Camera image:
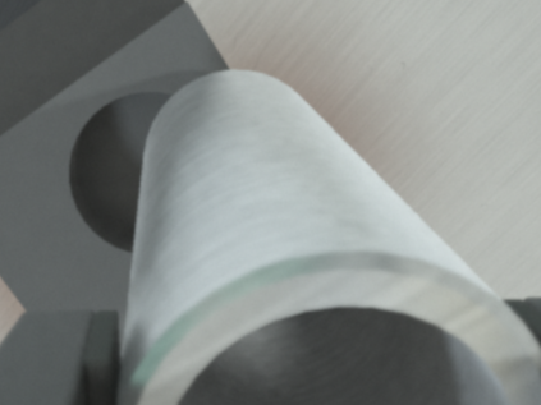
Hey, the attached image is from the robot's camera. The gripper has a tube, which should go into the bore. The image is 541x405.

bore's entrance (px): (149, 175)
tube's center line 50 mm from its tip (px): (254, 226)
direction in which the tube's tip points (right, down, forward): [0.02, -0.39, 0.92]
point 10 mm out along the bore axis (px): (149, 182)
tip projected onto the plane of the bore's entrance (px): (227, 149)
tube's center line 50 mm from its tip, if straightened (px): (254, 208)
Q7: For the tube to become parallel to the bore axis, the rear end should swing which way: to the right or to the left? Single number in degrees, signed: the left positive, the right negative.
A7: 0
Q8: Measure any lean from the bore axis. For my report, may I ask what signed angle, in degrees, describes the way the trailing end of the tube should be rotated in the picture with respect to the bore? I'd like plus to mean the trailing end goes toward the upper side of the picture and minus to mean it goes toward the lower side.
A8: +3°
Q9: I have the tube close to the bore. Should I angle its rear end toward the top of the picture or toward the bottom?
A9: Top
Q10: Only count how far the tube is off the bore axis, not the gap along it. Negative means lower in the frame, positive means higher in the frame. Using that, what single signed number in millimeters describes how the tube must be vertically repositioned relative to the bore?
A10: -6.3 mm
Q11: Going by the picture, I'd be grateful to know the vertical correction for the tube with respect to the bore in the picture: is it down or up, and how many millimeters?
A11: Down, 6.3 mm
